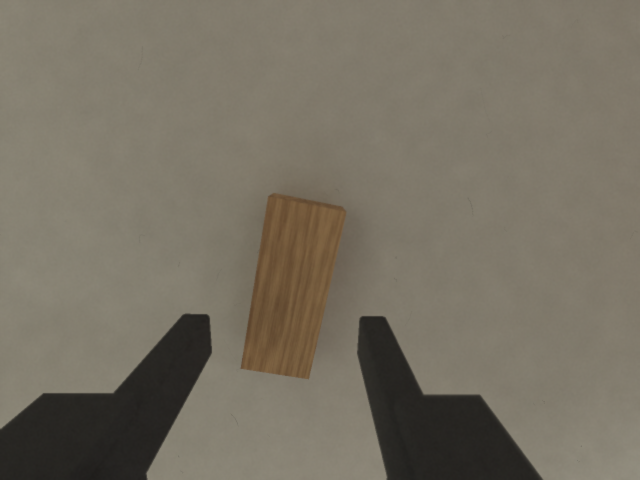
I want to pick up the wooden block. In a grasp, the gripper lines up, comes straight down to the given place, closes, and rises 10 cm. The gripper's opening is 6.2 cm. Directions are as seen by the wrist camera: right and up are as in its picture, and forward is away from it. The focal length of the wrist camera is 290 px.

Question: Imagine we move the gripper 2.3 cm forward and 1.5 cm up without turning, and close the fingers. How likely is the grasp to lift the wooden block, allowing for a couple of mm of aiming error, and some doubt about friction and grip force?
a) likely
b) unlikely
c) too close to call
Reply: b

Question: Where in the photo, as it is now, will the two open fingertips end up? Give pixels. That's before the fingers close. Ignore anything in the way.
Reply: [228, 289] and [351, 291]

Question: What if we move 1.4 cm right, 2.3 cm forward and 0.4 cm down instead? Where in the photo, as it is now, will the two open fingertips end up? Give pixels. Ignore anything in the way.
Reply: [257, 327] and [380, 329]

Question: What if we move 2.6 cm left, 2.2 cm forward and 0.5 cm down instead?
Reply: [174, 328] and [299, 330]

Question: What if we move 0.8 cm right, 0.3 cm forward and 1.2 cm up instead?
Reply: [231, 304] and [374, 306]
